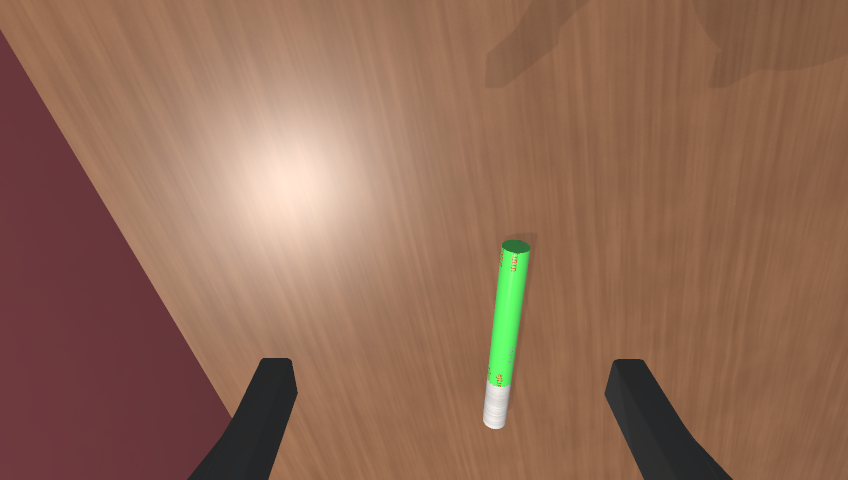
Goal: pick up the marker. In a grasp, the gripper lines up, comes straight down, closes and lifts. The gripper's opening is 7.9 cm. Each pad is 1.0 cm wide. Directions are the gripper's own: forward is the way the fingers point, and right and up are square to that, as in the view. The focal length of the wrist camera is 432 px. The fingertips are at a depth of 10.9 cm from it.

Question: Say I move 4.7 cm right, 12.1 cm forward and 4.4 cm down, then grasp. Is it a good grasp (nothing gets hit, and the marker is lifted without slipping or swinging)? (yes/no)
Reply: no

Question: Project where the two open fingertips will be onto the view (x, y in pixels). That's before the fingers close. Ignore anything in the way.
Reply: [451, 272] and [595, 272]

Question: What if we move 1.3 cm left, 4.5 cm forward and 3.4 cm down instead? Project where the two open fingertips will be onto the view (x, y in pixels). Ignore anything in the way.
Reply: [305, 356] and [512, 356]

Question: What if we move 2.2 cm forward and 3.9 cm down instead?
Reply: [328, 412] and [561, 413]
